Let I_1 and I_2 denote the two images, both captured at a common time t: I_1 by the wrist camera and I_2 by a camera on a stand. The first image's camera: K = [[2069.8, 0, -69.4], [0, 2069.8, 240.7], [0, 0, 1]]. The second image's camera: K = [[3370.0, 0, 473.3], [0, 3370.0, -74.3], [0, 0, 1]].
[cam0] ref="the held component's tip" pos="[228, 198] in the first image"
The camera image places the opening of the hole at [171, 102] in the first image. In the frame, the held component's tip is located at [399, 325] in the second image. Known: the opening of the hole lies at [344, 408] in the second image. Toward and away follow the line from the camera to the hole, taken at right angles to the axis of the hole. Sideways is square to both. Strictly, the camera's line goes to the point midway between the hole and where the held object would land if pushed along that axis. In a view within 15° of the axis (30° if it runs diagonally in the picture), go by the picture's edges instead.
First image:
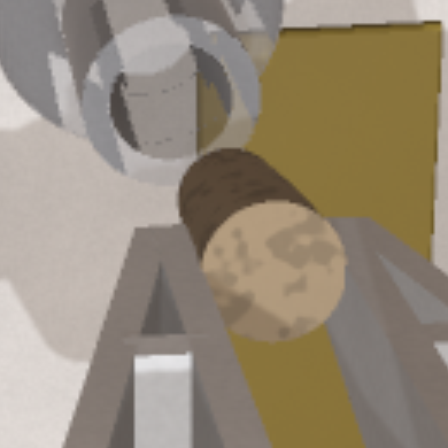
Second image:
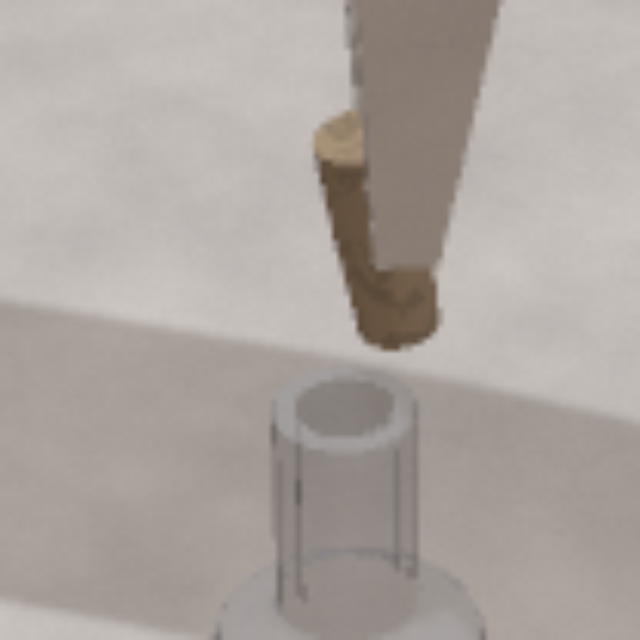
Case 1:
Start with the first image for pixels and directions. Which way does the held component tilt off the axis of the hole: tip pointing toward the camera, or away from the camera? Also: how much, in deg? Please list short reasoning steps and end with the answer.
Tip at [228, 198]
20 mm back along its center line: [260, 250]
If it were straight, that would be at [261, 281]
The difference has a component of 28.9 px toward the camera
At about 10.43 px/mm, that's 28.9 / 10.43 = 2.8 mm
Its back end leans asin(2.8 / 20) = 8° that way, so its tip points away from the camera
Answer: 8 degrees away

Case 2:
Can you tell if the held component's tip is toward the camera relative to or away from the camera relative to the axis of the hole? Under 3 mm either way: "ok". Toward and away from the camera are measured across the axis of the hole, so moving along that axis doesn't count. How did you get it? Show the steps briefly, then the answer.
The first image: tip at [228, 198], hole at [171, 102]
The second image: tip at [399, 325], hole at [344, 408]
Let g be the gap along the axis, d the offset away from the first image's camera, and s the offset to the right in the first image
s ≈ 1.9 mm
In the first image it looks 10.6 mm out along the axis: 0.34 g + 0.94 d - 0.01 s = 10.6
In the second image it looks 9.7 mm out along the axis: 0.81 g + 0.23 d + 0.53 s = 9.7
Solving: g = 8.4 mm, d = 8.3 mm
Answer: Away

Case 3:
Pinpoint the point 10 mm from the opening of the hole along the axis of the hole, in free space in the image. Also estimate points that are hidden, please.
[183, 136]

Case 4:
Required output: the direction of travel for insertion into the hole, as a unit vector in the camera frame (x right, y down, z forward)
[-0.01, -0.38, 0.92]

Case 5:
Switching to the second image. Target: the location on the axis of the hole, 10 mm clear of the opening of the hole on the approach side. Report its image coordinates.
[343, 339]

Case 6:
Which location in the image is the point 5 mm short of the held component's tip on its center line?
[392, 291]

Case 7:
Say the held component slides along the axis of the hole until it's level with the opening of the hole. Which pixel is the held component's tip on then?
[399, 382]

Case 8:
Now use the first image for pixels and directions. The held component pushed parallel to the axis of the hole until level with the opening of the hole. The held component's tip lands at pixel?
[216, 167]

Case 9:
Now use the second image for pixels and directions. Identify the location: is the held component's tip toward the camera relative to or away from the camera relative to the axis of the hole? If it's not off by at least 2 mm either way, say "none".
Away

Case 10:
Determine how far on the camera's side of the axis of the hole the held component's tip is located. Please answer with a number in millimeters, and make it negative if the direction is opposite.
-5.1

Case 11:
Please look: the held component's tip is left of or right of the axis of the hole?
Right

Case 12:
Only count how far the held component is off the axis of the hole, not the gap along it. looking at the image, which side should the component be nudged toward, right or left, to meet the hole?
left
